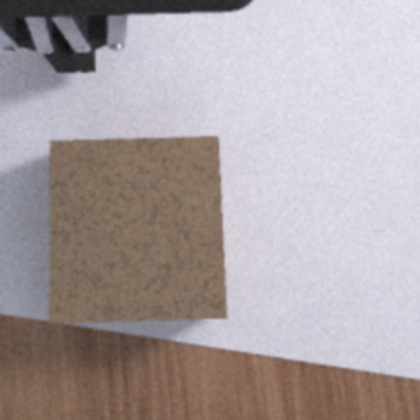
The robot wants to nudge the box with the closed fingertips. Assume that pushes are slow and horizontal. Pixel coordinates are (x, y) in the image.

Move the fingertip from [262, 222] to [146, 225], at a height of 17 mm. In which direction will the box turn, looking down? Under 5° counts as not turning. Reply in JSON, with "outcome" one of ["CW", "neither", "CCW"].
{"outcome": "neither"}
